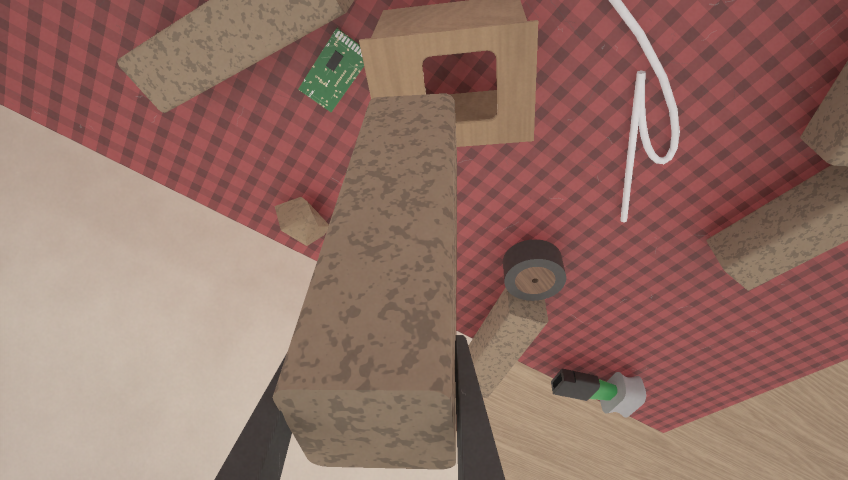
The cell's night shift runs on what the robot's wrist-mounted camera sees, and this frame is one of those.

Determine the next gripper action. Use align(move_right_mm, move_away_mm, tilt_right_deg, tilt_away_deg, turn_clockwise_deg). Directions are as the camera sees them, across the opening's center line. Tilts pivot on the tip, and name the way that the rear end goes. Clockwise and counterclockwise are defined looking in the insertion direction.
align(17.5, -0.3, 0, 0, -2)

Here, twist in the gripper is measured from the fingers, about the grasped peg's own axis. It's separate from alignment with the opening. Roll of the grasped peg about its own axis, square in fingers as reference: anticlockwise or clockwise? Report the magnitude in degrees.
anticlockwise, 5°

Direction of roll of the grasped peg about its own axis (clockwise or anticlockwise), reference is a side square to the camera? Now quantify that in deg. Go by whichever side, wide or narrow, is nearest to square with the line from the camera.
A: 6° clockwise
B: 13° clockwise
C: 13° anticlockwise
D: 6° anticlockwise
C

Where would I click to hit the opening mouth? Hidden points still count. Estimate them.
(460, 90)

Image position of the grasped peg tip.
(414, 134)

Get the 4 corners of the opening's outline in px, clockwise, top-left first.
(420, 57), (496, 50), (497, 119), (429, 125)

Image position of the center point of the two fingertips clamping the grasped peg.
(383, 341)

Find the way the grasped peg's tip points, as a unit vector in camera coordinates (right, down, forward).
[0.06, -0.66, 0.75]

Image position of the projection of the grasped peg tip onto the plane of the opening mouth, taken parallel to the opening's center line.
(422, 87)

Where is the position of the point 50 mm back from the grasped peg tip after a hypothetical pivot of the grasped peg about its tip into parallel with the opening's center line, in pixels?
(401, 217)
